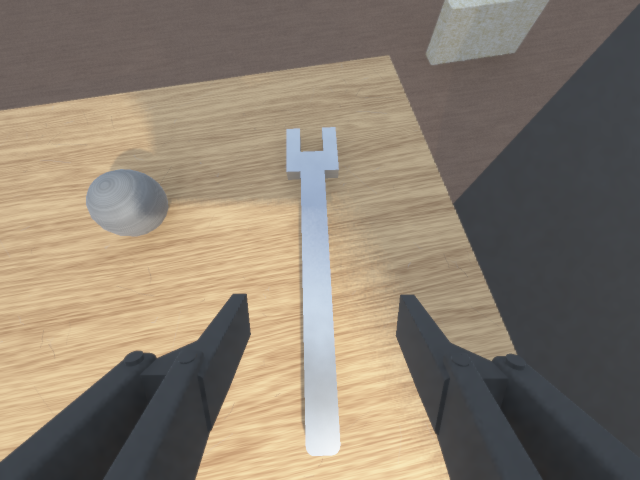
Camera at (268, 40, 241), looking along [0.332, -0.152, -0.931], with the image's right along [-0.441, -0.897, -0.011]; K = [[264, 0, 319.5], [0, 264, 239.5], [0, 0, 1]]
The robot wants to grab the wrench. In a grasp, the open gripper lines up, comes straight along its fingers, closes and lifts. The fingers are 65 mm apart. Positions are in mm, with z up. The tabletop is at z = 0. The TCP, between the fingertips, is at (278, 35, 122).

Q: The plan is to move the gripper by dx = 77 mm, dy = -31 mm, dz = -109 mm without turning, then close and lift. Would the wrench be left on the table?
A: No

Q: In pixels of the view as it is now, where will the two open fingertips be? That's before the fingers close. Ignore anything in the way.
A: (281, 235) and (351, 235)

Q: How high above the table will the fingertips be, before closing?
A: 13 mm

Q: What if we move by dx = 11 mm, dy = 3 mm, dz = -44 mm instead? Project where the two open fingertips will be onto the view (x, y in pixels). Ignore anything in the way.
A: (257, 308) and (364, 309)

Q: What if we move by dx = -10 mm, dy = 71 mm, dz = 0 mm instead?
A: (86, 422) and (254, 424)

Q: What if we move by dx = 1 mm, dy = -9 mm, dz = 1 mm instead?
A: (265, 303) and (413, 304)

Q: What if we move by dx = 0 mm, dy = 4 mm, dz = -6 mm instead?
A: (245, 319) and (387, 320)

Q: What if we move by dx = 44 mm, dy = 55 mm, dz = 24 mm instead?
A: (54, 267) and (226, 268)

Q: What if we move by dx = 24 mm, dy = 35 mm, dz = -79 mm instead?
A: (220, 317) and (310, 318)

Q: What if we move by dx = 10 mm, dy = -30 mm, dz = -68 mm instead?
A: (308, 292) and (400, 292)
